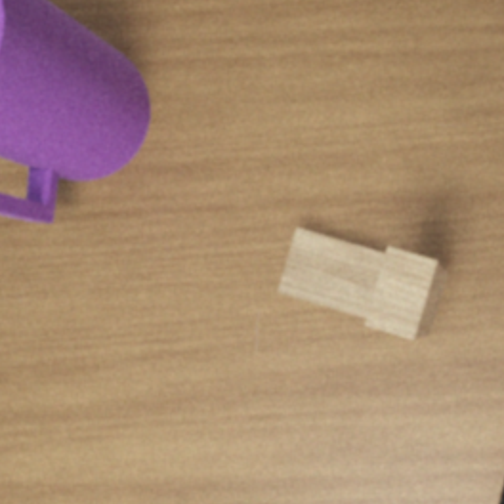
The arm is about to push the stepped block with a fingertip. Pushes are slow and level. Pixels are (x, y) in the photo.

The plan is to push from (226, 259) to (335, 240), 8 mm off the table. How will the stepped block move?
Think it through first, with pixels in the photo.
In the photo, it goes mostly right.
The center of mass is at (390, 290). Projected to the push's height, it's at (395, 292).
The push's line passes above the center of mass.
Pushing right, above the center of mass, turns it clockwise.
Answer: It slides, and turns clockwise by about 15° (seen from above).
